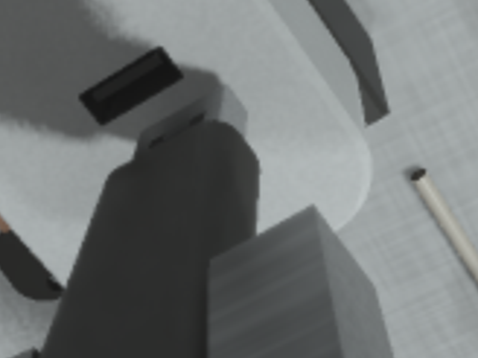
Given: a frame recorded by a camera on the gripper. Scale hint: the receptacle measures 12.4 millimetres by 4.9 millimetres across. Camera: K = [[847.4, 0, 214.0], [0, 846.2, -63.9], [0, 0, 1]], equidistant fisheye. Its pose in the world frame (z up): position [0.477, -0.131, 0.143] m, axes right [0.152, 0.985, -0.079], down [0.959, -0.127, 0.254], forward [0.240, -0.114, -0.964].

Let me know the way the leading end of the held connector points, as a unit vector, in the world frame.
[0.00, 0.00, -1.00]

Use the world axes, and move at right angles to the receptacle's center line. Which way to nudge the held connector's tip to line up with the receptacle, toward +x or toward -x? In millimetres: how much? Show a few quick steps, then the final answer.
Move to the right ≈ -8.2 mm, along [0.43, 0.90, 0.00]
Move away from the viewer ≈ -0.7 mm, along [0.90, -0.43, 0.00]
x: -8.2 × 0.43 + -0.7 × 0.9 = -4.2 mm
=> -x, 4.2 mm

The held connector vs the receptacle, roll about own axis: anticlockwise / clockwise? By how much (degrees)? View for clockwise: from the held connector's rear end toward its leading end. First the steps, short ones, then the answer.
Across its leading end, its midline runs from (182, 107) to (204, 137)
Matched to the receptacle, that would run from (182, 107) to (205, 136)
So it's rolled about 1° clockwise
=> clockwise, 1°

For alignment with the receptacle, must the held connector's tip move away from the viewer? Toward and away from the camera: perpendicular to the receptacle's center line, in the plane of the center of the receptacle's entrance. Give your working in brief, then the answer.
Leading end at (193, 122), receptacle at (130, 87)
Gap along the axis ≈ 2.3 mm
Pushed straight in, it lands at (195, 113)
Its miss has a component of 5.5 px away from the viewer
Scale that way ≈ 7.67 px/mm
Offset = 5.5 / 7.67 = 0.7 mm
=> no

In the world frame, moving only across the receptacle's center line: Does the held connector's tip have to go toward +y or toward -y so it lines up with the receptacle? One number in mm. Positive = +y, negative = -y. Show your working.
Move to the right ≈ -8.2 mm, along [0.43, 0.90, 0.00]
Move away from the viewer ≈ -0.7 mm, along [0.90, -0.43, 0.00]
y: -8.2 × 0.9 + -0.7 × -0.43 = -7.1 mm
=> -7.1

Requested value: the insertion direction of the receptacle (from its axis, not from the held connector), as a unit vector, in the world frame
[0.00, 0.00, -1.00]

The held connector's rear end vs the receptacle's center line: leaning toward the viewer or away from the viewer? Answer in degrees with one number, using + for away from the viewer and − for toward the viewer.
0

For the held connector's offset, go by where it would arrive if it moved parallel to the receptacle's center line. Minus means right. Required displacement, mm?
8.2 mm

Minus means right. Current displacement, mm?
-8.2 mm

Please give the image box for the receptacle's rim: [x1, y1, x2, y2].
[76, 44, 185, 127]

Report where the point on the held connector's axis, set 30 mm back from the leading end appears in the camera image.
(157, 285)

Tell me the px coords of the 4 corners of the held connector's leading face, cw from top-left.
(139, 130), (227, 81), (249, 112), (162, 160)

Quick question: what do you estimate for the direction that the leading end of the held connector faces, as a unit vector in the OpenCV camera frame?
[0.08, -0.25, 0.96]
